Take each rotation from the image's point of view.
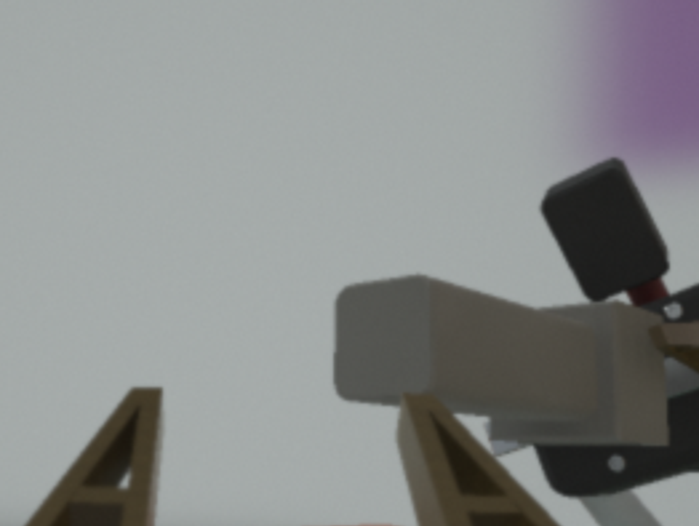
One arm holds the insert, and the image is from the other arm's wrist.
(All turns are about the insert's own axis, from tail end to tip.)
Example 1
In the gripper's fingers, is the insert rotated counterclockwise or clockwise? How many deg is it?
clockwise, 19 degrees
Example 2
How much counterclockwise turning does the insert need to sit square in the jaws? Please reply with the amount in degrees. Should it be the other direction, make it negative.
19
